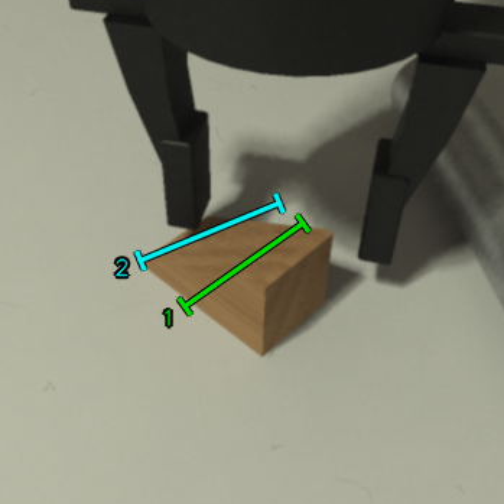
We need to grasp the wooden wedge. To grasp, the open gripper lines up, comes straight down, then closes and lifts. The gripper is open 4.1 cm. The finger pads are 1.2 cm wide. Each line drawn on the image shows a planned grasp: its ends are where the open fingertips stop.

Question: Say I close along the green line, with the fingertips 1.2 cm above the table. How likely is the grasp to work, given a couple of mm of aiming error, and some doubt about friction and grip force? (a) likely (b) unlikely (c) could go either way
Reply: a
